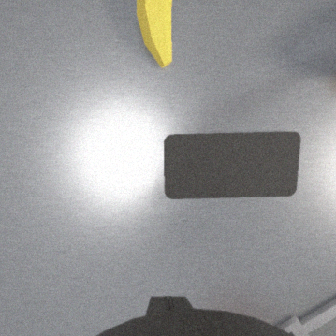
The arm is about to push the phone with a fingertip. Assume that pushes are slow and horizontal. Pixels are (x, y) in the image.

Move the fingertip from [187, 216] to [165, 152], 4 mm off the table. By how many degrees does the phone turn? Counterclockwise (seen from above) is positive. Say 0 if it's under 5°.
-33
